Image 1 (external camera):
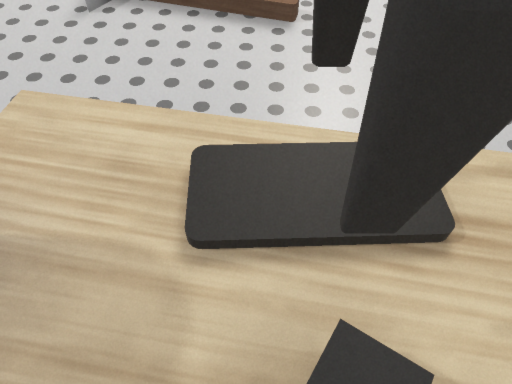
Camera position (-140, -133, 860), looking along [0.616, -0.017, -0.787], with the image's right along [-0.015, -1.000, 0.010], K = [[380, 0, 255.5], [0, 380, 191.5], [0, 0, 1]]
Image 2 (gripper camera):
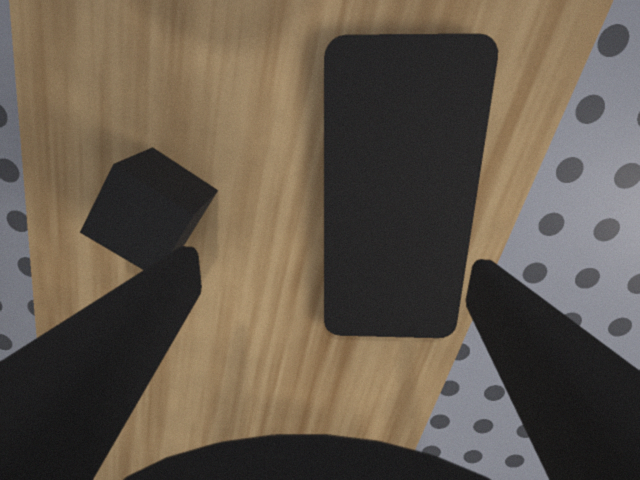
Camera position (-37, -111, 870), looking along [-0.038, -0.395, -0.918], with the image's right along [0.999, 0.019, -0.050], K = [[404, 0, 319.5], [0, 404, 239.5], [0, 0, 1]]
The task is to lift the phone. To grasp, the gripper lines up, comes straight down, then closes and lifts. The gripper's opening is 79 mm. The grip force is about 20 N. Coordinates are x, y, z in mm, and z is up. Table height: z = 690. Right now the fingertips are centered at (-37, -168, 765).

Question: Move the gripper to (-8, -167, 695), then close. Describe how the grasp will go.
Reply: It's held firmly, and lifts cleanly.

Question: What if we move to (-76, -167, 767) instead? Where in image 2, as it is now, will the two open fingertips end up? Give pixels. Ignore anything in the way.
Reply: (68, 266) and (335, 278)

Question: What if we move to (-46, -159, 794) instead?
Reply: (113, 292) and (471, 309)

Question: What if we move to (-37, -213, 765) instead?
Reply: (213, 387) and (446, 400)
